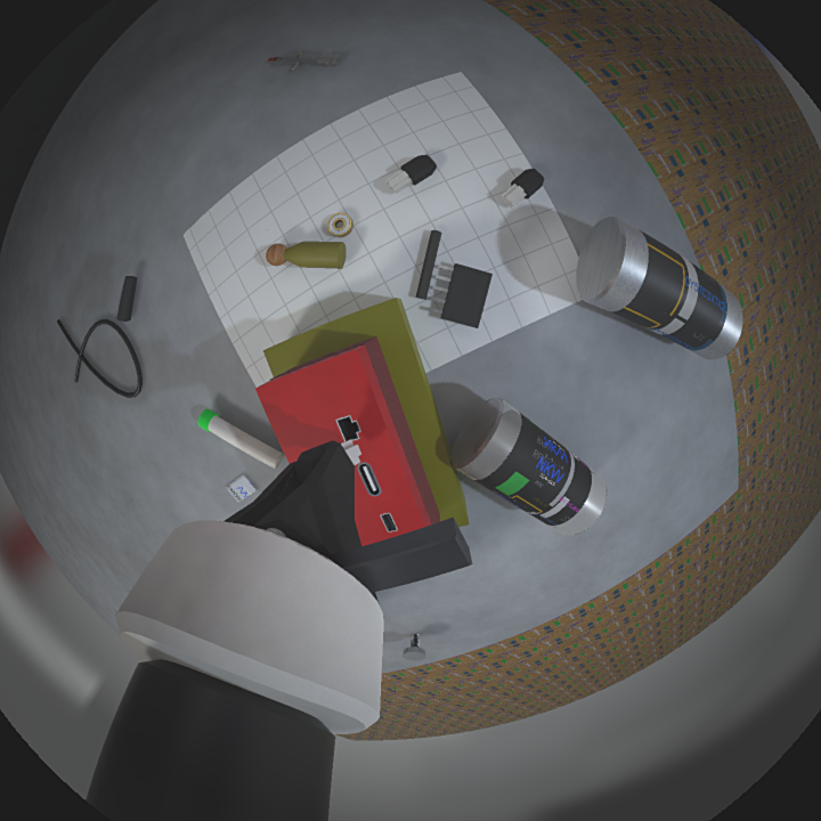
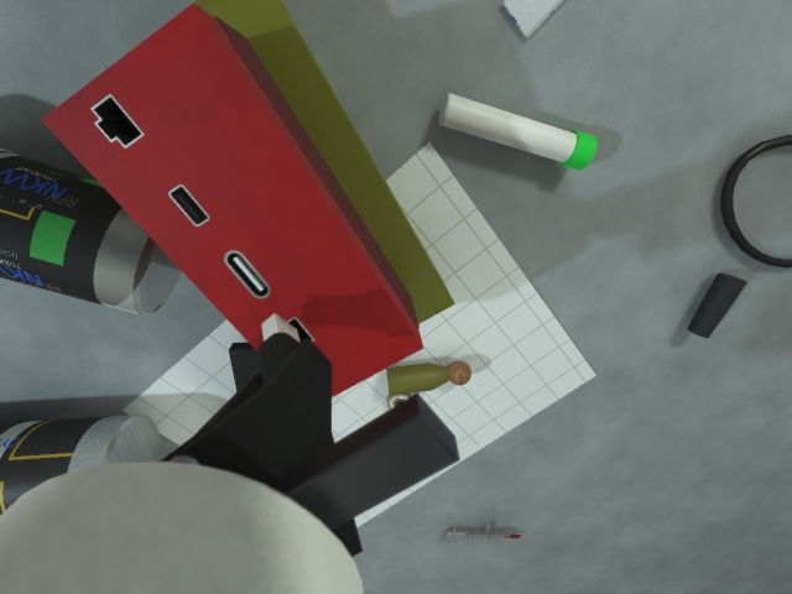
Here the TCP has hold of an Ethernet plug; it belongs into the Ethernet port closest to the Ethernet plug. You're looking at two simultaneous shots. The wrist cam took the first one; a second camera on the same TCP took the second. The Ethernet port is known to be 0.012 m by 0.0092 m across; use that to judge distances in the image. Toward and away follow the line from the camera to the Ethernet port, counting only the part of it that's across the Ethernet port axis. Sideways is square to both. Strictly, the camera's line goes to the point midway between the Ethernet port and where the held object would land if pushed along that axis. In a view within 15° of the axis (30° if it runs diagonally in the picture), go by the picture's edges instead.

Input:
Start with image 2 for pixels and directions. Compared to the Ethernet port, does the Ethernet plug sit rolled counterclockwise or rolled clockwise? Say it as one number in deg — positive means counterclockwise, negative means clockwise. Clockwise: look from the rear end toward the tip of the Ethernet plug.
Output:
6
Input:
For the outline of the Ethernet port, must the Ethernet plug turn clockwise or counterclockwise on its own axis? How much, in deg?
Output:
clockwise, 6°
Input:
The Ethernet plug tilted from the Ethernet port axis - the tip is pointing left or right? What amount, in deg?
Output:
left, 18°
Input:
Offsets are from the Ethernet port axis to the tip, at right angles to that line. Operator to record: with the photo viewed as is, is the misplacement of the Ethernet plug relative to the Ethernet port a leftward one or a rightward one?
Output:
Leftward
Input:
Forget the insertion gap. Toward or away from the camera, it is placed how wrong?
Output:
Too much toward the camera
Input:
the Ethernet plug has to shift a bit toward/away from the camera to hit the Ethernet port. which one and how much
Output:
away, 5.6 mm
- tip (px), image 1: [350, 452]
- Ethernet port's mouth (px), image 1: [347, 429]
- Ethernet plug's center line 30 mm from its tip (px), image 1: [315, 470]
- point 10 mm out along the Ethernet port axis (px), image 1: [342, 437]
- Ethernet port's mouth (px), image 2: [297, 333]
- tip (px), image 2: [279, 326]
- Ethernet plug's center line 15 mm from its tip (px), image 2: [284, 351]
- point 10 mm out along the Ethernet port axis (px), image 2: [293, 346]
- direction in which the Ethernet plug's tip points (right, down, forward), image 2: [-0.37, -0.53, 0.77]
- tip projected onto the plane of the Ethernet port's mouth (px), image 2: [283, 316]
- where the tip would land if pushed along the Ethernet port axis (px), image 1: [354, 445]
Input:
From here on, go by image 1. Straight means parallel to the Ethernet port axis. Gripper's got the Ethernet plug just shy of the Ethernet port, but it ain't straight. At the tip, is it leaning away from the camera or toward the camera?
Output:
Away
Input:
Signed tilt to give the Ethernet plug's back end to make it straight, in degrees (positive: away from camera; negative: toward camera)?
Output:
+2°
